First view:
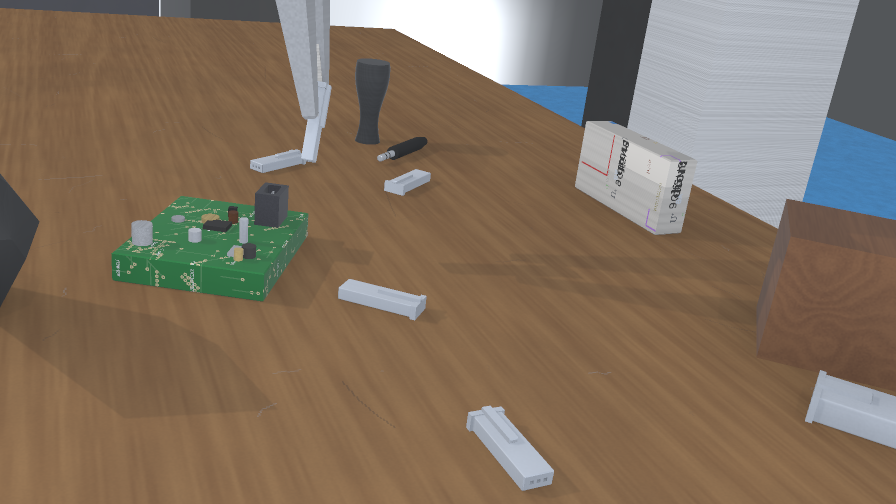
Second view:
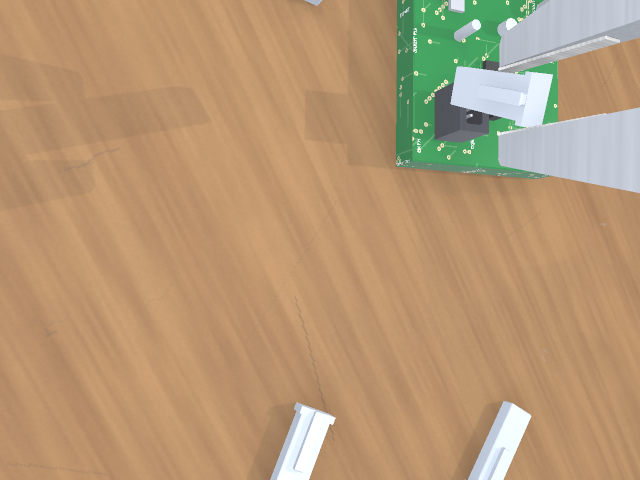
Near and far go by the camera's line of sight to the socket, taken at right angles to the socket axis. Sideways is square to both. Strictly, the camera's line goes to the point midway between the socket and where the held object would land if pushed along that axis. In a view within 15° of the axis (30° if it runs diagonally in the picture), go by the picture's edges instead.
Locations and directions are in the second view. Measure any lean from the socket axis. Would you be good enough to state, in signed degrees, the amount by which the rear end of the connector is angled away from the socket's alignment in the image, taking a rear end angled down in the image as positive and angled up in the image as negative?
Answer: +18°
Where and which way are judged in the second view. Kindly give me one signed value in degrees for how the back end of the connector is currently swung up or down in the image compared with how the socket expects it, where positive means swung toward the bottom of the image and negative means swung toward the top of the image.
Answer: +18°
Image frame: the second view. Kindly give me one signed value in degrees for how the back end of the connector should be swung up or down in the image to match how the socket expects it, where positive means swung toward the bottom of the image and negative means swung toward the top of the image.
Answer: -18°
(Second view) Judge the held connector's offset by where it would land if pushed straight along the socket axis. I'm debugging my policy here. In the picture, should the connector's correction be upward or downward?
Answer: Downward
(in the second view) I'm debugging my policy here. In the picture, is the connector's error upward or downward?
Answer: Upward
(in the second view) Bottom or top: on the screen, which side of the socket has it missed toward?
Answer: top
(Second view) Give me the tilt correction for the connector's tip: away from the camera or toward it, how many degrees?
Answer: Toward the camera, 12°
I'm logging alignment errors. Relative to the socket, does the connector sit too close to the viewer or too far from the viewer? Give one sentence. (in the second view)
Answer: It sits too close to the viewer.
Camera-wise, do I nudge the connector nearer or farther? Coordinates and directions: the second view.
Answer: farther
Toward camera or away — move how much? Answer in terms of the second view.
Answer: 12.1 mm away from the camera.
